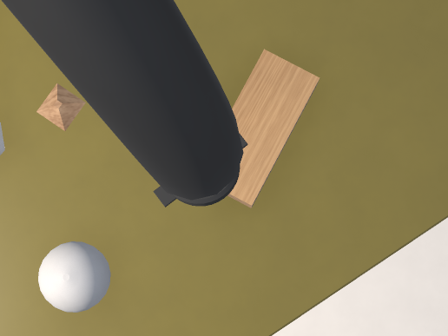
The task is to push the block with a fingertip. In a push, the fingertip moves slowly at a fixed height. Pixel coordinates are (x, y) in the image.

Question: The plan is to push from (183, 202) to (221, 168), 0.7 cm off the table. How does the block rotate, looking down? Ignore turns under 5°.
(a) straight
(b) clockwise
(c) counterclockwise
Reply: a
